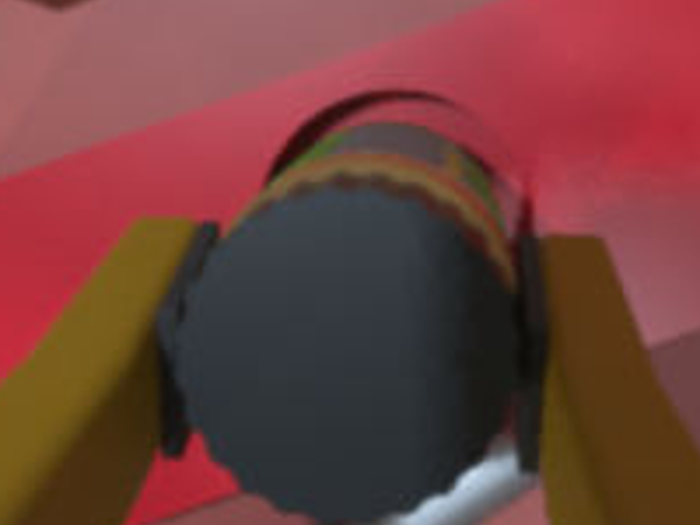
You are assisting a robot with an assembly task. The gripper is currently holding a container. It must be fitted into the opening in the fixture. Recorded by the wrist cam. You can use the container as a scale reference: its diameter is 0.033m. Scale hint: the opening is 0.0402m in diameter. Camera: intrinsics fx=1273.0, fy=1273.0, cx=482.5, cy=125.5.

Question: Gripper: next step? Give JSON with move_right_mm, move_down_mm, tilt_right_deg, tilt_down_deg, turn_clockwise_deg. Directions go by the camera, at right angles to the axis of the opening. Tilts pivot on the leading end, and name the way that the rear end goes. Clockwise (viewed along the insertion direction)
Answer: {"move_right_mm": 1.0, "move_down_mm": -0.8, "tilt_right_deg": 0, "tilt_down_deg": 0, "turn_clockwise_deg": 0}
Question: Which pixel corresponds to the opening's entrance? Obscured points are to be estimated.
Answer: (395, 228)
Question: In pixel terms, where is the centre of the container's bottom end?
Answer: (388, 234)
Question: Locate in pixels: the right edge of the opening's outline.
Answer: (534, 227)
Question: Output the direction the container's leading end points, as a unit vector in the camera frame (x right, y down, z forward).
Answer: [-0.02, -0.08, 1.00]
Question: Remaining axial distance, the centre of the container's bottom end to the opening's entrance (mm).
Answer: Can't tell exactly from nearly end-on: roughly 0 to 16 mm. A side view would help.
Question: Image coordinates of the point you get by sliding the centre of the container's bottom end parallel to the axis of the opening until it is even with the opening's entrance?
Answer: (388, 233)
